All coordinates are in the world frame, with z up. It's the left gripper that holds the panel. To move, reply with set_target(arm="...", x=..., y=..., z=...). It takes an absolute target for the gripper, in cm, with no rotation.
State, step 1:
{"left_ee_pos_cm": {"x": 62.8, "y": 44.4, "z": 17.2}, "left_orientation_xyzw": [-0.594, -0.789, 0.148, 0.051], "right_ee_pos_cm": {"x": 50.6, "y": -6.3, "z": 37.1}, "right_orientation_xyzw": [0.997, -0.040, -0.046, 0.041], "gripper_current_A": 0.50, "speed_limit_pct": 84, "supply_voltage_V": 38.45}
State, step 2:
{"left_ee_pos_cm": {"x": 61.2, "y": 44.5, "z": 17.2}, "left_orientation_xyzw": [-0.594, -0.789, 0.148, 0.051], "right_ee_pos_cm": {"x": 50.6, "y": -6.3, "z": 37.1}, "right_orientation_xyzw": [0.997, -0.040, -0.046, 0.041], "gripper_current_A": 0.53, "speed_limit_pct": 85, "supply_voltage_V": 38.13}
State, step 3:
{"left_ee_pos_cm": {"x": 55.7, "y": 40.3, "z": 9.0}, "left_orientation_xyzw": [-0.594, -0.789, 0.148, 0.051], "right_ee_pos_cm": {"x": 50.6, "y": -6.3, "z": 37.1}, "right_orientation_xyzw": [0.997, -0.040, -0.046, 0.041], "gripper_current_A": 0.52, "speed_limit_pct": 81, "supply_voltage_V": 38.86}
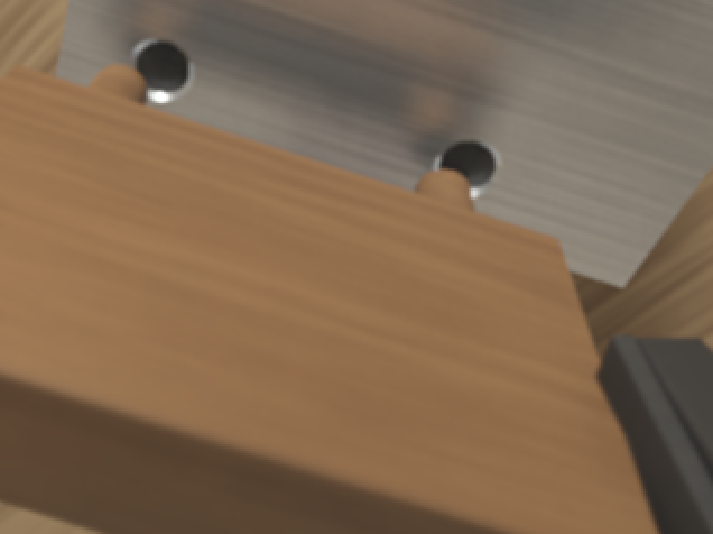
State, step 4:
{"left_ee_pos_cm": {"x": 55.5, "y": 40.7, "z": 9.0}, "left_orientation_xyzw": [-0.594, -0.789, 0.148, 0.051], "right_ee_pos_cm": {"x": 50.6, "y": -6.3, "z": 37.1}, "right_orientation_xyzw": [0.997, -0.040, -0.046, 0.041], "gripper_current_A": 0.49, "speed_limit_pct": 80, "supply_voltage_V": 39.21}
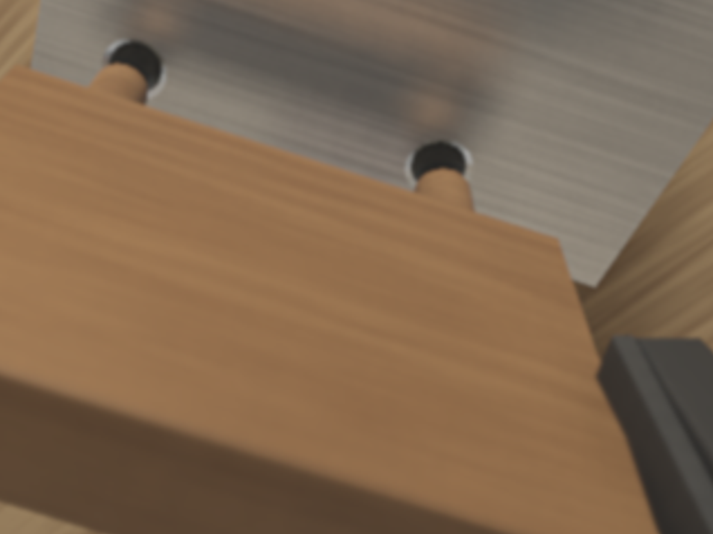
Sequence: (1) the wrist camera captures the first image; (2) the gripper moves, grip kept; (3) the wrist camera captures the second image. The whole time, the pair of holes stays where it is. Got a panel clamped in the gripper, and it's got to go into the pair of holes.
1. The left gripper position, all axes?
{"x": 55.5, "y": 40.7, "z": 9.0}

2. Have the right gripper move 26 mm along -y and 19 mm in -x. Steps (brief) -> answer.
Now at {"x": 50.6, "y": -6.3, "z": 37.1}
Move by {"x": -1.9, "y": -2.6, "z": 0.0}
x: 50.6 - 1.9 = 48.7
y: -6.3 - 2.6 = -8.9
z: 37.1 + 0.0 = 37.1
Final answer: set_target(arm="right", x=48.7, y=-8.9, z=37.1)
